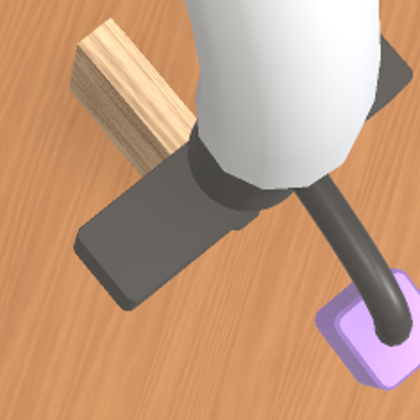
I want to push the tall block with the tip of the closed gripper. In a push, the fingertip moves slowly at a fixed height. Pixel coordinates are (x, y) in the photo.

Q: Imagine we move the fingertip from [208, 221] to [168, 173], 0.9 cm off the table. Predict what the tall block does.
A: It slides along with almost no turn.
